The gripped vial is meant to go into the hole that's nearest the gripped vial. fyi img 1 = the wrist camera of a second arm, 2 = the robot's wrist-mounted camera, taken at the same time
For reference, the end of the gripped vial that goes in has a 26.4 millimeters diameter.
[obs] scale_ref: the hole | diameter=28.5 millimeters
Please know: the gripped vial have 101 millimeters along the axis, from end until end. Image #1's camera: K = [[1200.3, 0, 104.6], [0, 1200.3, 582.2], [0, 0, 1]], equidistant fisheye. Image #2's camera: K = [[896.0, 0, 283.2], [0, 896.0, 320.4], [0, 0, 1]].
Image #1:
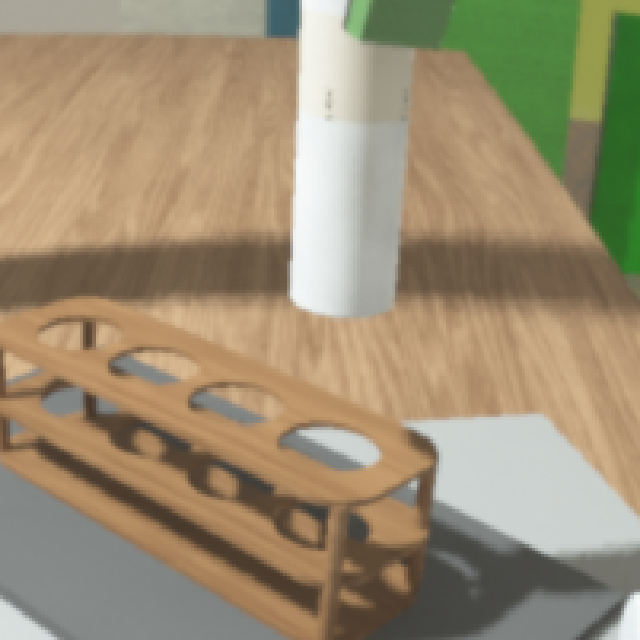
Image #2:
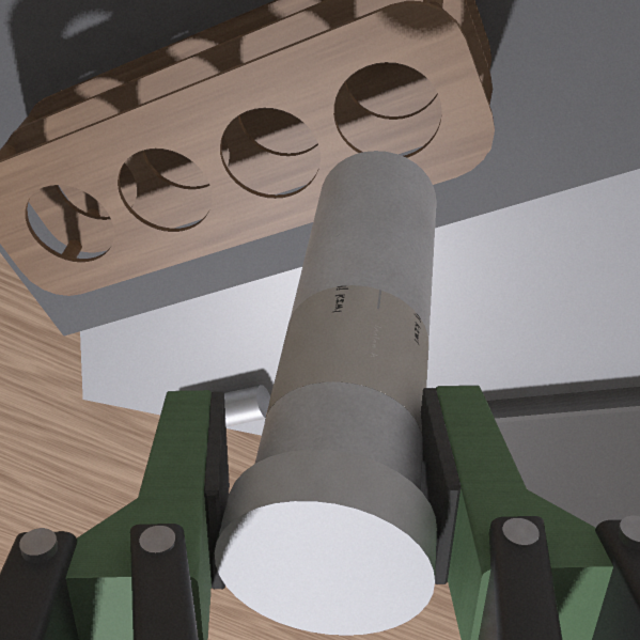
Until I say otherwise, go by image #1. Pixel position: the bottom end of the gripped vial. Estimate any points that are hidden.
(341, 301)
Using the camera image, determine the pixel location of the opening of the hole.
(329, 445)
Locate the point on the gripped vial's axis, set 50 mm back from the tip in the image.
(354, 110)
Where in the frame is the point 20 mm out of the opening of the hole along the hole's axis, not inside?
(335, 379)
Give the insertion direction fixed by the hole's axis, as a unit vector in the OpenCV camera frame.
[0.02, 0.82, 0.57]
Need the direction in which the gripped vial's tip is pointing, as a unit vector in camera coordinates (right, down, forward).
[0.02, 0.82, 0.57]
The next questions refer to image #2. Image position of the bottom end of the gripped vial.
(377, 200)
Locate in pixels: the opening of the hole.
(387, 113)
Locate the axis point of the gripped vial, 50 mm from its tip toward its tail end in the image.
(356, 342)
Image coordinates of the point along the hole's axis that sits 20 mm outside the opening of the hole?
(381, 150)
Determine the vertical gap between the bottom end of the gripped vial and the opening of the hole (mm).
42.5 mm
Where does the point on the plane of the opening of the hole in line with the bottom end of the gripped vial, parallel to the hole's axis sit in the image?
(390, 114)
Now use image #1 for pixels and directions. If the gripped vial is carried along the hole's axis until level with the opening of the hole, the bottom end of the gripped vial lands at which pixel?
(329, 447)
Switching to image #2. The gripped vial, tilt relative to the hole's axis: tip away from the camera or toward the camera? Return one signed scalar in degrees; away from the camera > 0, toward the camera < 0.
0
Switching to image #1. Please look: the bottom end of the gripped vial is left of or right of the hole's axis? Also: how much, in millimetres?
right, 0.2 mm
